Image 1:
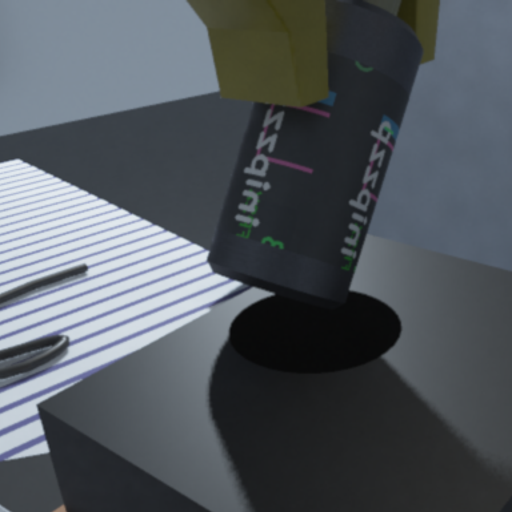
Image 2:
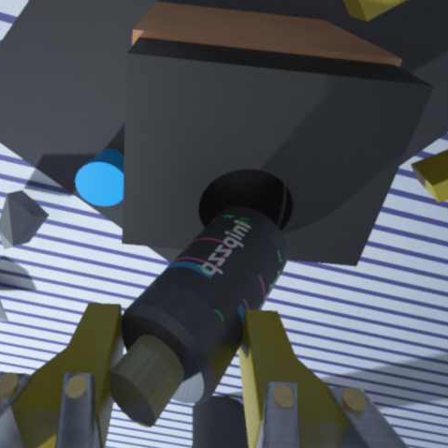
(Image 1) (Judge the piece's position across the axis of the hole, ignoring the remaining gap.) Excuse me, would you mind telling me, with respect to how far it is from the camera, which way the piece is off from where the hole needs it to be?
Too far from the camera
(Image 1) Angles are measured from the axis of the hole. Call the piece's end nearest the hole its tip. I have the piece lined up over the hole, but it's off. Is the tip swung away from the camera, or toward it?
Toward the camera.
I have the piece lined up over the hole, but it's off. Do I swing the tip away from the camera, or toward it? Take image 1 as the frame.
Away from the camera.
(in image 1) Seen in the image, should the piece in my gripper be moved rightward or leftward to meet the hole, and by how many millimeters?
Rightward, 8 mm
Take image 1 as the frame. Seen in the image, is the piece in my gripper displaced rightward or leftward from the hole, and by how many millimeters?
Leftward, 8 mm
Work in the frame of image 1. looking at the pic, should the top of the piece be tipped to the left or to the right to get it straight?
left
